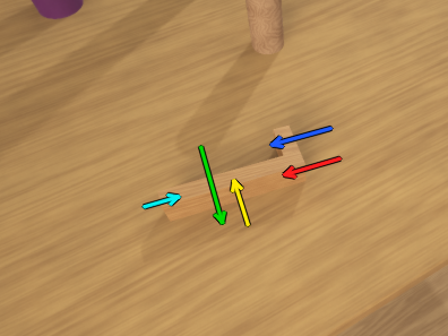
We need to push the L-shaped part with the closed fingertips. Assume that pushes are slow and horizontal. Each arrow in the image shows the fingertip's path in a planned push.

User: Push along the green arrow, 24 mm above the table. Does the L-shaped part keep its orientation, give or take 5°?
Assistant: No.
